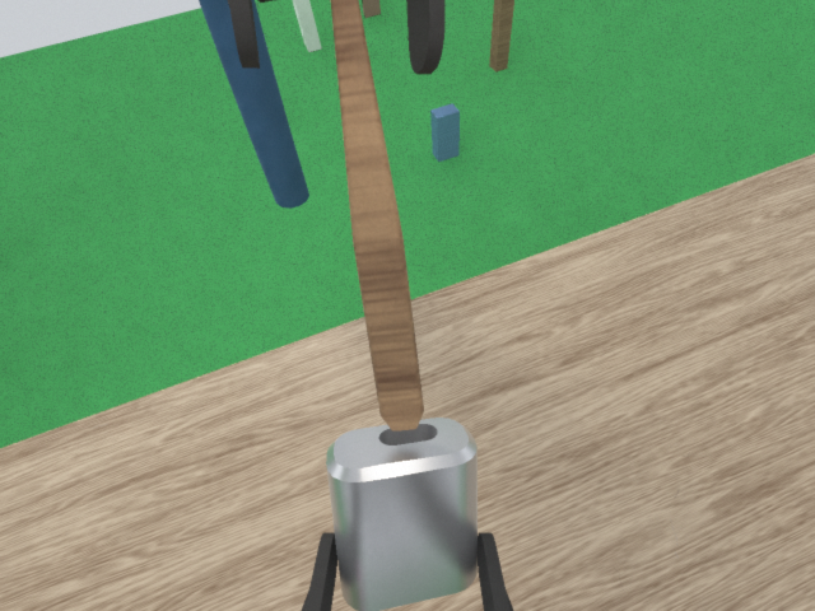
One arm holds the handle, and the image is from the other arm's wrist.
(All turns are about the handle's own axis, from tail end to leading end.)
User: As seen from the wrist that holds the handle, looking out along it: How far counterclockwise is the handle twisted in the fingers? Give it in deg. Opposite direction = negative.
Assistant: -18
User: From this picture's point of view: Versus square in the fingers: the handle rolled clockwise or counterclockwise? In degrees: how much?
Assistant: clockwise, 18 degrees
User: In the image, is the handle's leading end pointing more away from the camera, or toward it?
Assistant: away
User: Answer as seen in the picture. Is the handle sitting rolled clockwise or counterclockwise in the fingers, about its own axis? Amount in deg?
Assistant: clockwise, 18 degrees
